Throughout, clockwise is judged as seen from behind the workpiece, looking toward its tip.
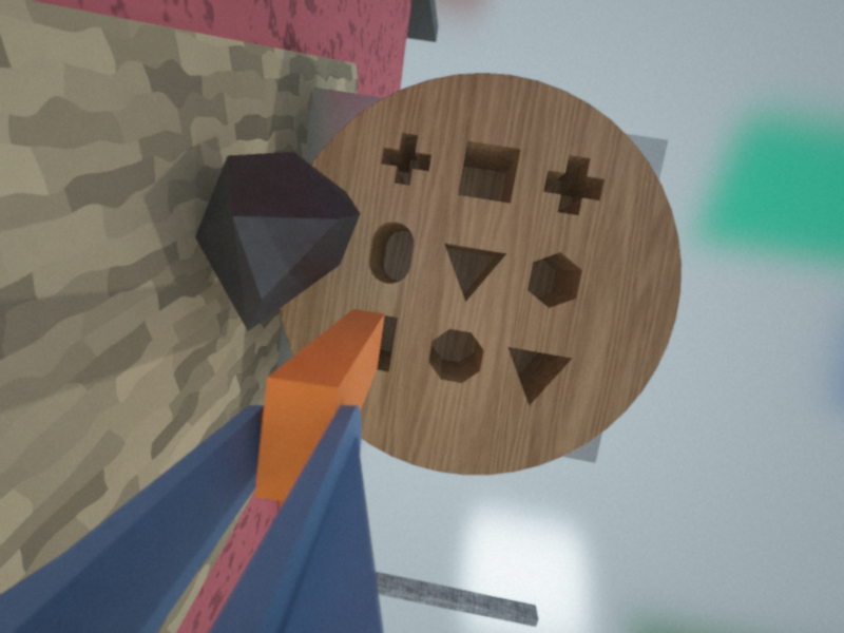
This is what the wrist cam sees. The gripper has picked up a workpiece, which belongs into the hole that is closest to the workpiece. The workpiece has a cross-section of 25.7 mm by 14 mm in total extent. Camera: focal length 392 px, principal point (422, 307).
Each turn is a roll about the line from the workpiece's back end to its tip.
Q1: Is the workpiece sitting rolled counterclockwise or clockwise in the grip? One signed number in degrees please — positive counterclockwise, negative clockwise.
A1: -9
